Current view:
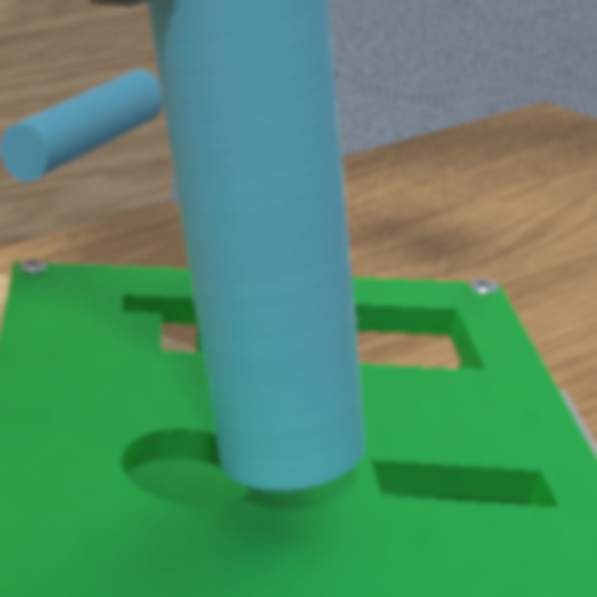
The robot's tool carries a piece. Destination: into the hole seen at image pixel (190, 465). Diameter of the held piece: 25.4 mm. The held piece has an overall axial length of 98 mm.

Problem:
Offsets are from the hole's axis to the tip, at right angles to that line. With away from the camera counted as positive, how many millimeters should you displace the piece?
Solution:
2.3 mm
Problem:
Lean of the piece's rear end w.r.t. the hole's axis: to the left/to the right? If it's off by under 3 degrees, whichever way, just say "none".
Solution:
Left
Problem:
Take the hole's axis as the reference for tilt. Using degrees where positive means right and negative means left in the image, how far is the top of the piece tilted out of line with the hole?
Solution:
-16°
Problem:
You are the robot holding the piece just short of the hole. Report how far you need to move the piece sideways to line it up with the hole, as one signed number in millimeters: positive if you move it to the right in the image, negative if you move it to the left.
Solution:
-17.7 mm
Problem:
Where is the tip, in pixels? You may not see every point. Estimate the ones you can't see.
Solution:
x=291, y=450
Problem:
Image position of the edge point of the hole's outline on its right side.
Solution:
x=259, y=476
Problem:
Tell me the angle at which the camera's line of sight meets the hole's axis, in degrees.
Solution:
56 degrees
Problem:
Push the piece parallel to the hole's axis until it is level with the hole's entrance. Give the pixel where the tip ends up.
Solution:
x=283, y=486
